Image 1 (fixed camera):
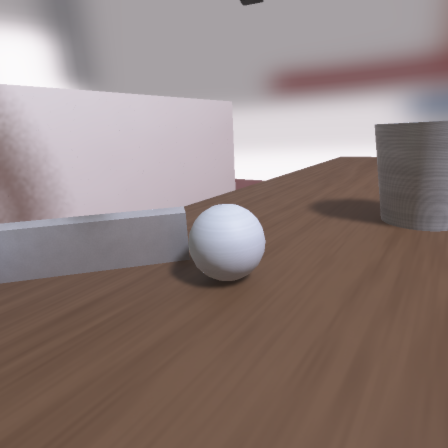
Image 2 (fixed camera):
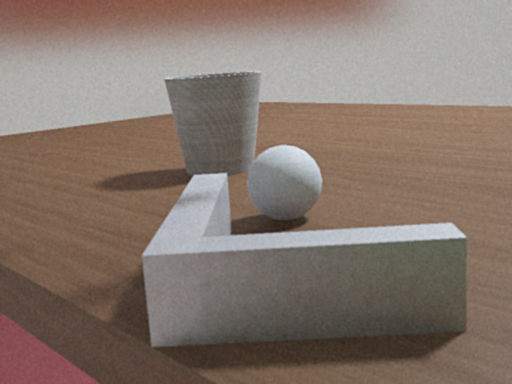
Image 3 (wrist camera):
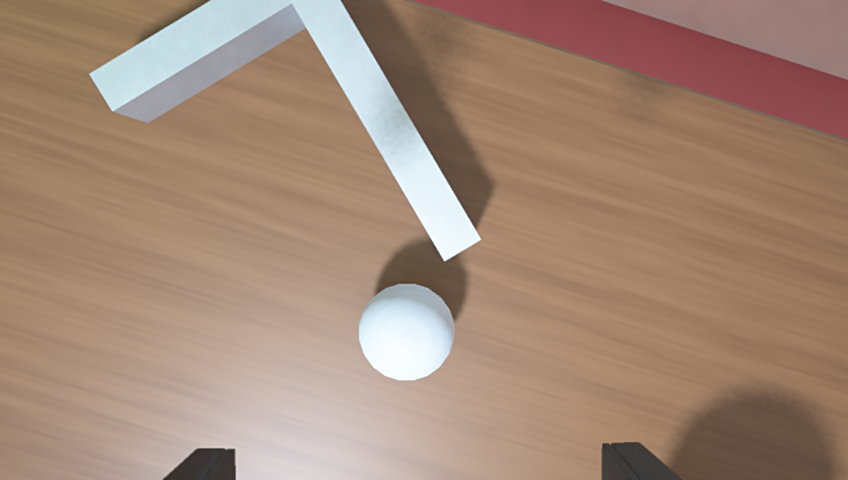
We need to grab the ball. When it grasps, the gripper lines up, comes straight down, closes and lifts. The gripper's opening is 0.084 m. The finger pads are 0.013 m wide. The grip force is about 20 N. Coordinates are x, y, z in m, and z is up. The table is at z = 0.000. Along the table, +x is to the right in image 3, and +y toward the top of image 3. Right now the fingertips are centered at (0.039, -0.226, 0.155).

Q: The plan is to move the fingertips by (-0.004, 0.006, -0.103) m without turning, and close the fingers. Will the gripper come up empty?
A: Yes.

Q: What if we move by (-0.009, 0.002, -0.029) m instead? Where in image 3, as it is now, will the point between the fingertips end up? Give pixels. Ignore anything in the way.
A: (387, 420)
